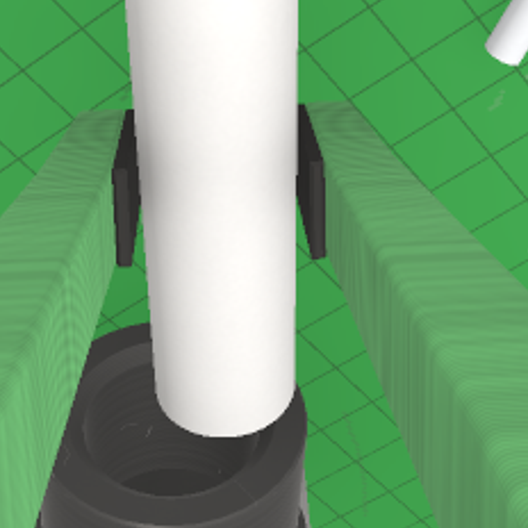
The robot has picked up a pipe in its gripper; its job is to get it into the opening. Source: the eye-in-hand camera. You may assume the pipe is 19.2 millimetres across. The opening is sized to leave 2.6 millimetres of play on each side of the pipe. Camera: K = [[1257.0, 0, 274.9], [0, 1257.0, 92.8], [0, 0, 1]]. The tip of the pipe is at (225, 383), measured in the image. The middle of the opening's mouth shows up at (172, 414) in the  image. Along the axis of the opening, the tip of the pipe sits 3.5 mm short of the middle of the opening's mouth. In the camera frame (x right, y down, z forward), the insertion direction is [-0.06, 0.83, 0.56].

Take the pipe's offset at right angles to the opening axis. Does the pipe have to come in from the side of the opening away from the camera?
Yes
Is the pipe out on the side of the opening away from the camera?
Yes
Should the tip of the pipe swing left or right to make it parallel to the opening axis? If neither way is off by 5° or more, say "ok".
ok
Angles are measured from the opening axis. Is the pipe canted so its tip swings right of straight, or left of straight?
Right
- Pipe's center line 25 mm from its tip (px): (220, 245)
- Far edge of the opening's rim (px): (175, 349)
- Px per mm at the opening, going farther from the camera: 5.6
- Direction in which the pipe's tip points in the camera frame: [0.00, 0.83, 0.56]
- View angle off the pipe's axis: 43°
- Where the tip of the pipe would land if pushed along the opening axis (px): (224, 400)
